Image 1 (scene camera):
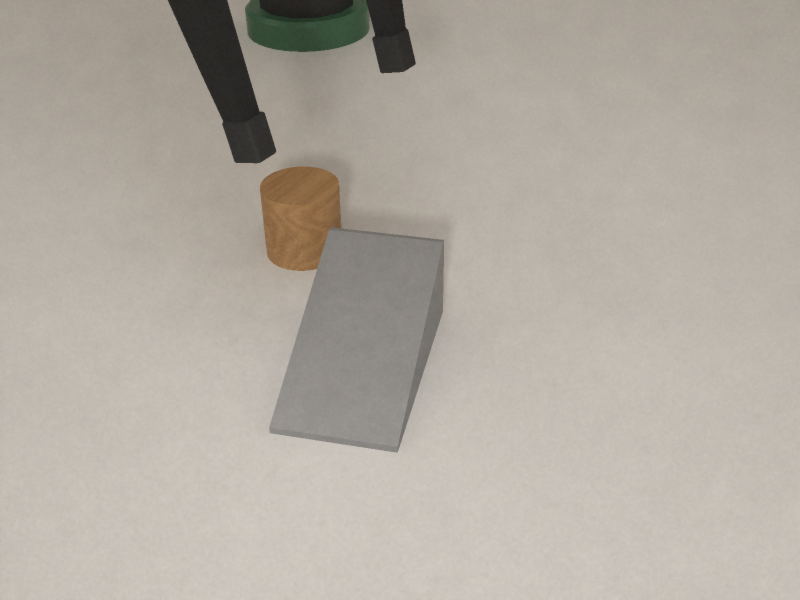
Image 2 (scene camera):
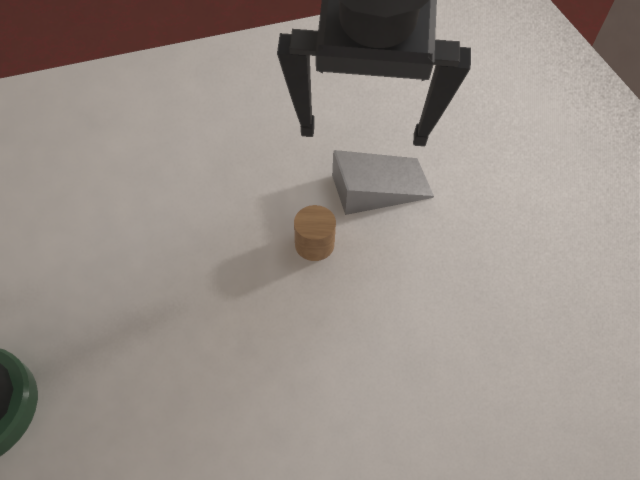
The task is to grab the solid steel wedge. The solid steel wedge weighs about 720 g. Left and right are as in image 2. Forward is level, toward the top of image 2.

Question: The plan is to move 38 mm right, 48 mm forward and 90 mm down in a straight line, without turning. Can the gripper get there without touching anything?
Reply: No.
